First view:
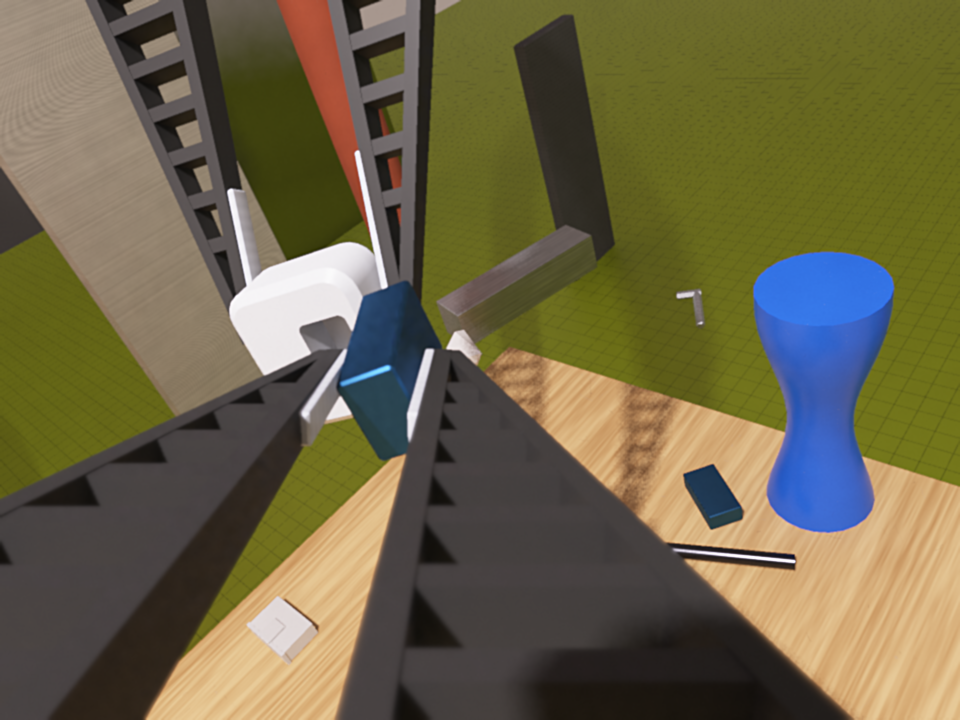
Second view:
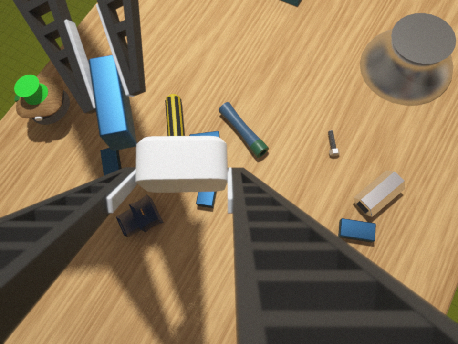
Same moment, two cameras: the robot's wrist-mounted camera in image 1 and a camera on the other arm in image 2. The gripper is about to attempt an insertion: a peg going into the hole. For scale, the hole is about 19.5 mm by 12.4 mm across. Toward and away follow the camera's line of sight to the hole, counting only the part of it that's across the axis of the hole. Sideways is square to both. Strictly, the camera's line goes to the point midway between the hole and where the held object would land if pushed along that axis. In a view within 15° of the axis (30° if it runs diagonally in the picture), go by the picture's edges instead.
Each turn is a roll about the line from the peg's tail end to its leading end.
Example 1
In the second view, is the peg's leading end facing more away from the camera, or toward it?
Toward
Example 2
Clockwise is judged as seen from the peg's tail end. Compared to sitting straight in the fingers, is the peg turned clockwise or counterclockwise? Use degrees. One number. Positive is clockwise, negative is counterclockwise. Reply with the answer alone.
-22
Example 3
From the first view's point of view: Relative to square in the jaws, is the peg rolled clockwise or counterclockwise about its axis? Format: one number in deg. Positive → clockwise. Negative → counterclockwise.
-22
